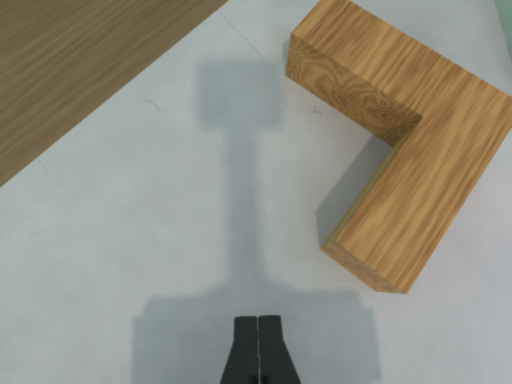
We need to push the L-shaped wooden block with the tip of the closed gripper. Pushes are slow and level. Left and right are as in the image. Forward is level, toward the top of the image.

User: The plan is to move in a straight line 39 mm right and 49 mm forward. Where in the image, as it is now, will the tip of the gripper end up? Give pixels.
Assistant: (353, 197)

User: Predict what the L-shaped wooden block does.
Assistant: It slides along with almost no turn.
